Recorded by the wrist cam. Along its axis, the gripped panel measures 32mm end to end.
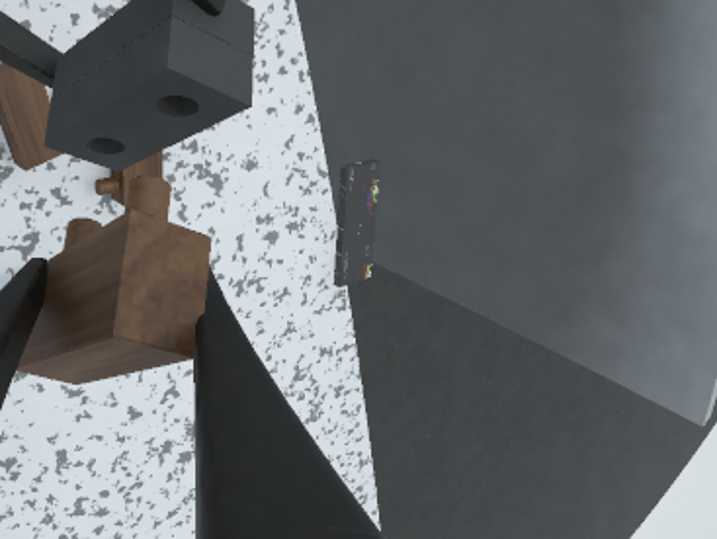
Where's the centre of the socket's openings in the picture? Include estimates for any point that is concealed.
(139, 127)

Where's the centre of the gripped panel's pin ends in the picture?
(116, 205)

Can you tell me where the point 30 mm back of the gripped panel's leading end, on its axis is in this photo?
(93, 356)

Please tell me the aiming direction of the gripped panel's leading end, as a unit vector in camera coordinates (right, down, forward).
[0.10, -0.91, 0.39]

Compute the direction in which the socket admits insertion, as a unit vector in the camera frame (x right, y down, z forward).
[0.05, -0.94, 0.32]

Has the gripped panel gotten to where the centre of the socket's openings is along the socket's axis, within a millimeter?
no

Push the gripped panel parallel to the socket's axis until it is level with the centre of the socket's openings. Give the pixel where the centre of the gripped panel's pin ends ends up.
(125, 113)

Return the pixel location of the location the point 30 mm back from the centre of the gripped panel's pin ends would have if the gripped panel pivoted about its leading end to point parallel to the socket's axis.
(101, 359)

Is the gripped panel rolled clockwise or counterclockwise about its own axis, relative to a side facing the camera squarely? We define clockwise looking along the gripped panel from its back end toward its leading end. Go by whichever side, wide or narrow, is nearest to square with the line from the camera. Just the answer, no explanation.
clockwise

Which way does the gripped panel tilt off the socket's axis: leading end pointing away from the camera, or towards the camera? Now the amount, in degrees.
away, 4°

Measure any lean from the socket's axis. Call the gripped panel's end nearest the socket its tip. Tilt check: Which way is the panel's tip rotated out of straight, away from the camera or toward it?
The tip is rotated 4° away from the camera.

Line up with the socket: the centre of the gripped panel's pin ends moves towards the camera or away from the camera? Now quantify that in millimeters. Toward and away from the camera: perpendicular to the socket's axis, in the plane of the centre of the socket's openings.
away, 5.7 mm

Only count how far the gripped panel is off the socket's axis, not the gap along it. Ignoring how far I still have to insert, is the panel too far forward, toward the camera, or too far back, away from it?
It's too far forward.

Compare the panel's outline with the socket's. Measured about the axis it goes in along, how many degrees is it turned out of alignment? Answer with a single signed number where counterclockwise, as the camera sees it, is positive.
+5 degrees

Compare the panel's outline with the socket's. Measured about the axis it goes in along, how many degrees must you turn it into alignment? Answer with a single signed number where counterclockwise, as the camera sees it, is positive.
-5 degrees

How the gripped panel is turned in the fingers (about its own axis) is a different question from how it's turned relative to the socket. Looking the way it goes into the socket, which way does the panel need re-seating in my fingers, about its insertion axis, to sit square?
Counterclockwise

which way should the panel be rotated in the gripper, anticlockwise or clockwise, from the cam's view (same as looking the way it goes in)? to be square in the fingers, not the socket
anticlockwise

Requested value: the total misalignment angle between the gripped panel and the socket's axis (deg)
5°
